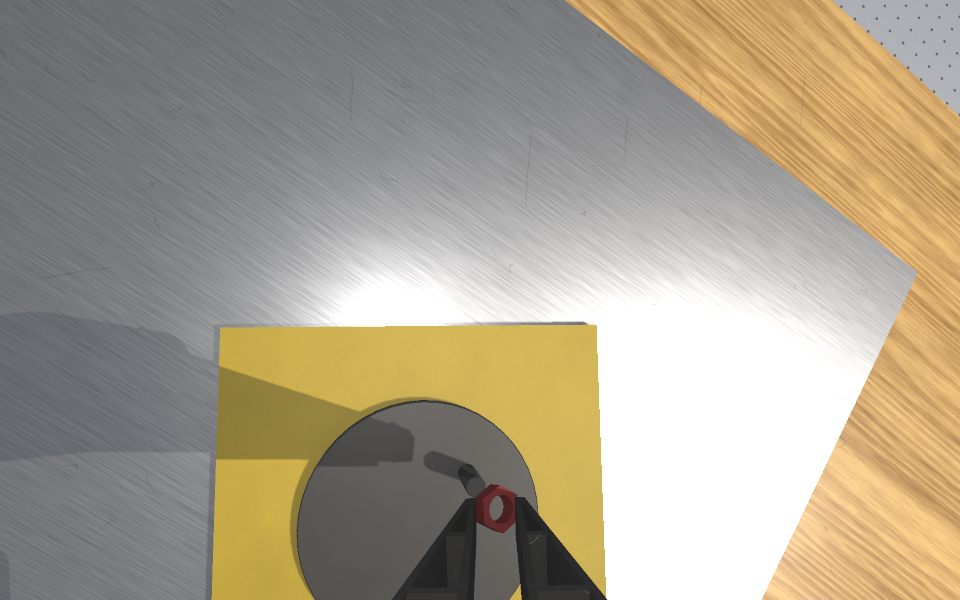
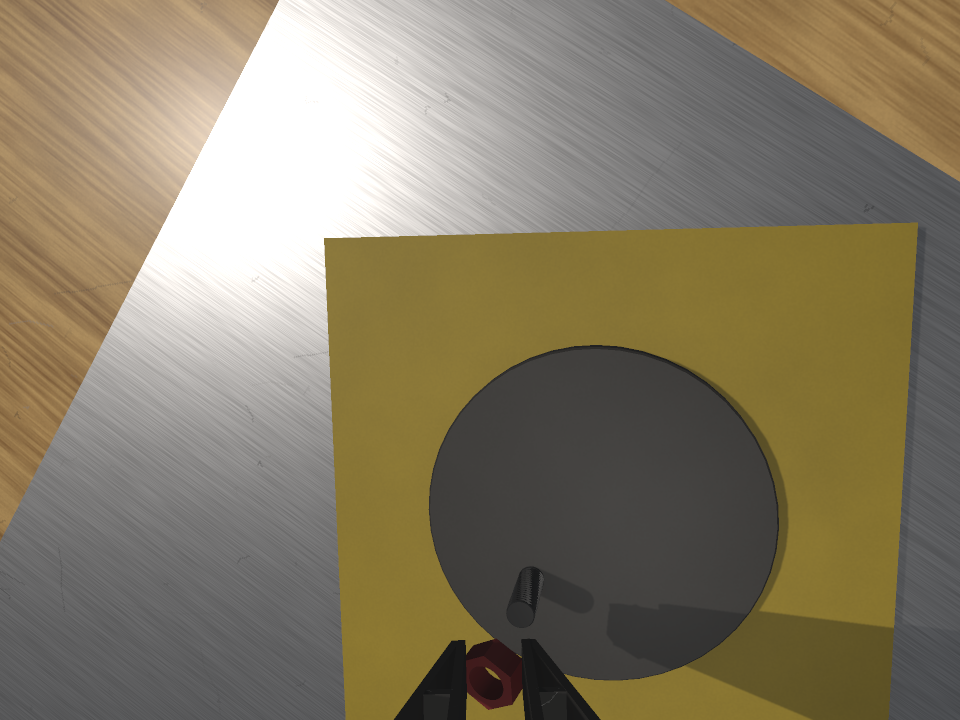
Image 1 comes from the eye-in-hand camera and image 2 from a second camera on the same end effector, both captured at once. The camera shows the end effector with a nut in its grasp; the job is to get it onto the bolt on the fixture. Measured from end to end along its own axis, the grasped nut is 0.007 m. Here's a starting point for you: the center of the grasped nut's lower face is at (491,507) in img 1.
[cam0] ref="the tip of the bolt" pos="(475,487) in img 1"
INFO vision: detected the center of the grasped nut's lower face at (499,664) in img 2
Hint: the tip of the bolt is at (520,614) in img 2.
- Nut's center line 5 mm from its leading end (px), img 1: (498,508)
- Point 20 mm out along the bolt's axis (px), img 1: (485,502)
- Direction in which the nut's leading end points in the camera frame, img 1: [-0.45, 0.25, 0.86]
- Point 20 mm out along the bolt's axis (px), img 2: (508,653)
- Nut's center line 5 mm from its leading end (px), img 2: (489,678)
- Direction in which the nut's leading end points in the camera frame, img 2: [0.46, -0.28, 0.84]
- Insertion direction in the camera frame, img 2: [0.20, -0.13, 0.97]
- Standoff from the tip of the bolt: 25.3 mm
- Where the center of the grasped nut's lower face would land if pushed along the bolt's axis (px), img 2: (515,614)
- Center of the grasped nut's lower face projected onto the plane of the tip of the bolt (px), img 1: (479,487)
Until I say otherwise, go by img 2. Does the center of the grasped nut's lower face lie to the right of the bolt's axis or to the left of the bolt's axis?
Left
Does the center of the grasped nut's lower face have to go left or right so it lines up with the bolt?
Right
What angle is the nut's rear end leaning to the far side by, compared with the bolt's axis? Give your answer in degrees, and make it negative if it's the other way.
14
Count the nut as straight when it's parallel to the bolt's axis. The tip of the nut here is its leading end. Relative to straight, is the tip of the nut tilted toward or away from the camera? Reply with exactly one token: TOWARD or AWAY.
TOWARD
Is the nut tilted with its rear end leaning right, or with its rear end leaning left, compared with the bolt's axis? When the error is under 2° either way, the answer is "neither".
Left
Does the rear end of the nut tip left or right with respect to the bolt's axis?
Left
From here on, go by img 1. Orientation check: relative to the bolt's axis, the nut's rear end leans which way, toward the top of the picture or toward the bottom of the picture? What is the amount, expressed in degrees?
10° up
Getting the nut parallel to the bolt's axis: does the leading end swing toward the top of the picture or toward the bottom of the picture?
Up
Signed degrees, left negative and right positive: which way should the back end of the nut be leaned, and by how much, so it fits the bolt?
-16°
